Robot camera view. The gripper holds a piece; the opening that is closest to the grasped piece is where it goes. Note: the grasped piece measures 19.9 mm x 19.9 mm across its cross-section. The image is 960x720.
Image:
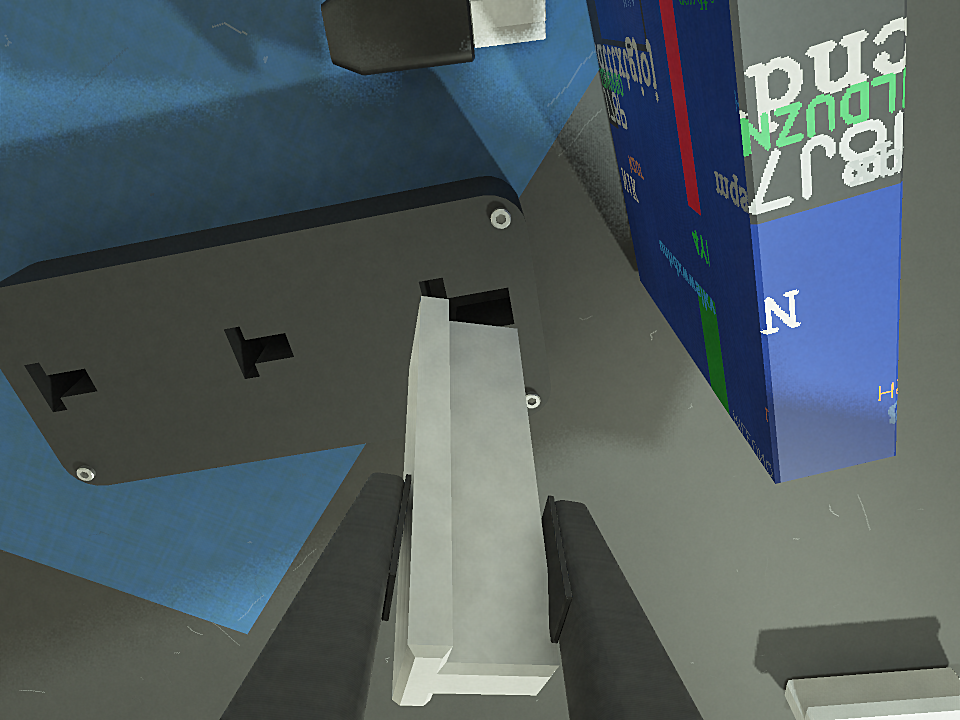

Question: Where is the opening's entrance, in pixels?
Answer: [469, 313]
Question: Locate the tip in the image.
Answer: [463, 336]
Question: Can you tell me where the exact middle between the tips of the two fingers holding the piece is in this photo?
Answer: [476, 505]
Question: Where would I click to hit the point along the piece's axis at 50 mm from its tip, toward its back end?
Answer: [472, 570]
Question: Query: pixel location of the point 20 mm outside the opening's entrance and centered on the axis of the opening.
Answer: [470, 352]
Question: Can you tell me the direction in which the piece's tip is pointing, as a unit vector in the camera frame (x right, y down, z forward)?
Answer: [-0.04, -0.71, 0.70]
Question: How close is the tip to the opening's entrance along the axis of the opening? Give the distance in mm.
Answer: 23.1 mm
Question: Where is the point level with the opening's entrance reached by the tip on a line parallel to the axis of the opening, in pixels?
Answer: [464, 292]
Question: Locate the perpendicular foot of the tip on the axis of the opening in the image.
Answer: [470, 359]
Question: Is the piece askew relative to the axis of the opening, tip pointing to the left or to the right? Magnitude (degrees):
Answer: left, 1°
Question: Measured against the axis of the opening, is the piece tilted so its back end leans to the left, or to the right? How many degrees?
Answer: right, 1°
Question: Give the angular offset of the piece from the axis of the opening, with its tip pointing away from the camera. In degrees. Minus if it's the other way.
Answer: -16
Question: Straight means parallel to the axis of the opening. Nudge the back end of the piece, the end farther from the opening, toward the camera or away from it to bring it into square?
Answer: Toward the camera
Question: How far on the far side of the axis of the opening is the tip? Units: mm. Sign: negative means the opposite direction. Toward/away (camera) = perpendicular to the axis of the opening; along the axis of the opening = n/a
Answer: -5.4
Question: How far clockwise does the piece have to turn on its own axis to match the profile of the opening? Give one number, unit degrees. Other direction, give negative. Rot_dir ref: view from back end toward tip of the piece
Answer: -21
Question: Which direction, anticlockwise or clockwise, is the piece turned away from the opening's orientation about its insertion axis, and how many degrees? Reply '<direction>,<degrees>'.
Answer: clockwise,21
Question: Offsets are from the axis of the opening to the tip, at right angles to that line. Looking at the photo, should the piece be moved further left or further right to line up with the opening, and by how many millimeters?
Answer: Further right, 1.3 mm
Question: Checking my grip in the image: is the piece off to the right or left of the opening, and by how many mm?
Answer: Left, 1.3 mm
